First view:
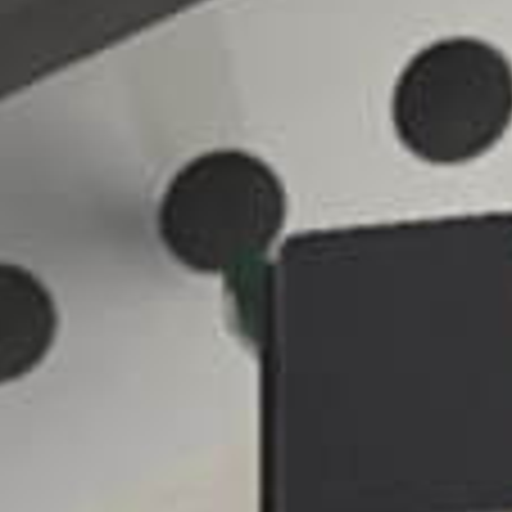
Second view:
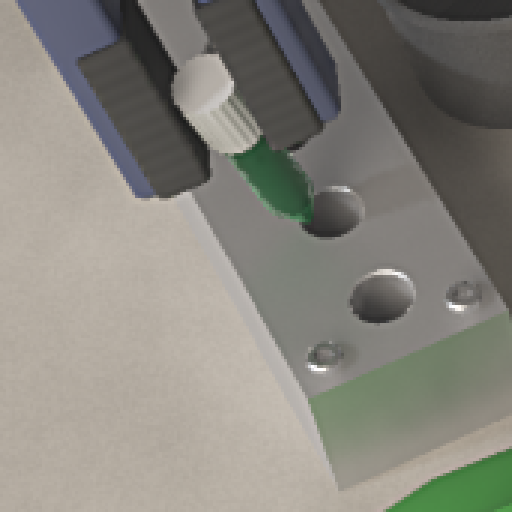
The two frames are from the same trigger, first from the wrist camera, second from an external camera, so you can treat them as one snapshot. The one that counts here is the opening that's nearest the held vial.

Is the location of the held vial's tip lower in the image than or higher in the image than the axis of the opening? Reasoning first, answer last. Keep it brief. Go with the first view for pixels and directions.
Tip at (232, 258), opening at (222, 212)
Gap along the axis ≈ 0.4 mm
Pushed straight in, it lands at (231, 257)
Its miss has a component of 45.1 px down in the image
Scale that way ≈ 11.66 px/mm
Offset = 45.1 / 11.66 = 3.9 mm
So: Lower
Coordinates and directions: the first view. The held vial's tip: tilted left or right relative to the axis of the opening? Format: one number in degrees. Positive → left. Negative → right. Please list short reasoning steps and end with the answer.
Tip at (232, 258)
10 mm back along its center line: (285, 312)
If it were straight, that would be at (266, 293)
The difference has a component of 21.3 px right
At about 12.25 px/mm, that's 21.3 / 12.25 = 1.7 mm
Its rear end leans asin(1.7 / 10) = 10° that way, so its tip points left
So: +10
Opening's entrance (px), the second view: (331, 212)
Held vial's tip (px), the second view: (307, 217)
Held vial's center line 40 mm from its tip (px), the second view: (208, 91)
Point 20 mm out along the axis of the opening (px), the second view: (305, 130)
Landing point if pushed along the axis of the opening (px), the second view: (308, 218)
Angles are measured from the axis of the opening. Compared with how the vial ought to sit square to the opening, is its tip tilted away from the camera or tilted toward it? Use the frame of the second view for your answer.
Away from the camera
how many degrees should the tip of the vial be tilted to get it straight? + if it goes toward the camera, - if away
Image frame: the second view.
+7°
